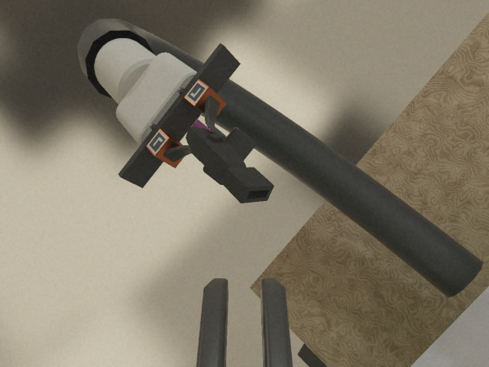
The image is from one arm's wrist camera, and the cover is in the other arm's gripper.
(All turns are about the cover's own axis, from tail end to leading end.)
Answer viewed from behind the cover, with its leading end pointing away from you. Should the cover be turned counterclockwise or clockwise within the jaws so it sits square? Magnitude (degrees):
Counterclockwise, 27°
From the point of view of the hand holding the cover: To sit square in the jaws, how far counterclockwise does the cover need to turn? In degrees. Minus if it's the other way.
27
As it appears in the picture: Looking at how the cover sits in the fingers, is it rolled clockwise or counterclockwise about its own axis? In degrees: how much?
Counterclockwise, 27°
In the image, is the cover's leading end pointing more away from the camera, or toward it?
Toward
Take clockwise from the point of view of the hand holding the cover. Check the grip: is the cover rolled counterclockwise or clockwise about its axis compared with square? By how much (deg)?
Clockwise, 27°
